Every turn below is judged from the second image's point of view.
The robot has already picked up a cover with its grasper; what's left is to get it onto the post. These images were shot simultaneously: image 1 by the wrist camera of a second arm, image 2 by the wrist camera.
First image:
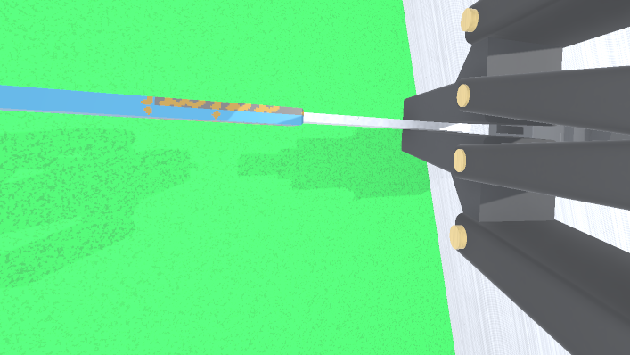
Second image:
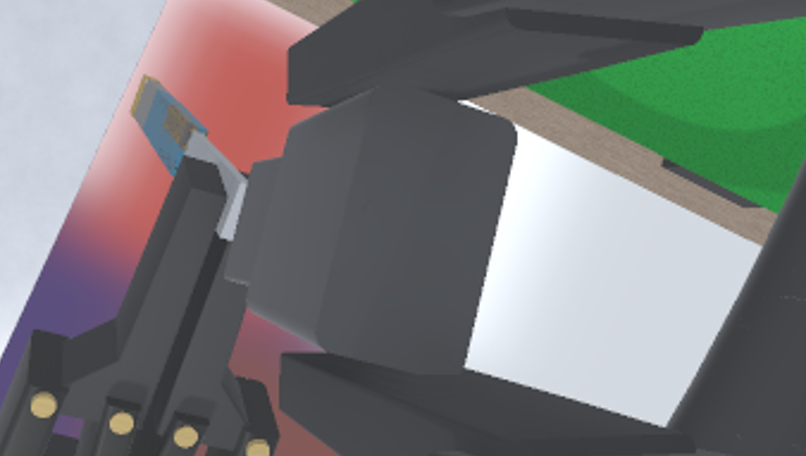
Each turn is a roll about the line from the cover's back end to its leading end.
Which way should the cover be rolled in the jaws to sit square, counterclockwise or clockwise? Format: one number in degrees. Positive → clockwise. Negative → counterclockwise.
-13
